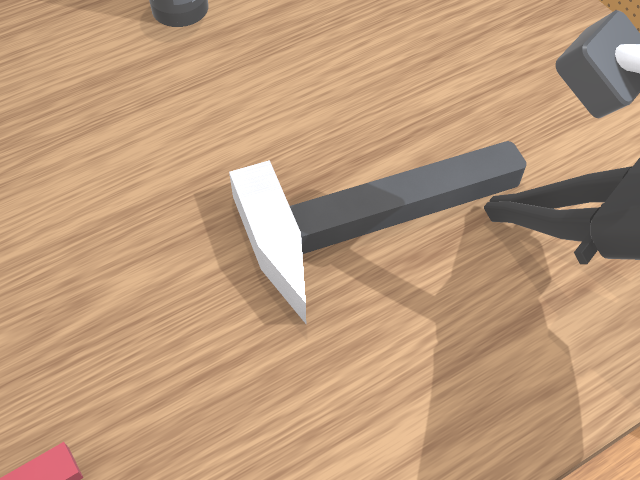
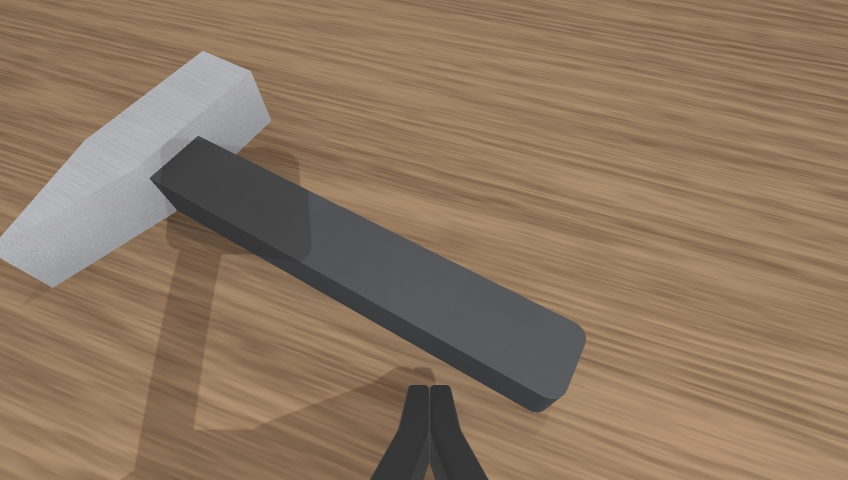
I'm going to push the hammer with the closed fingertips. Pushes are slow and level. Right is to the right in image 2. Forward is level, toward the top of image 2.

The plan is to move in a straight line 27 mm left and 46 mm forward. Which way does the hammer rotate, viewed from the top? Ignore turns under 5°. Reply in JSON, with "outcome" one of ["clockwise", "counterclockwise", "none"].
{"outcome": "counterclockwise"}
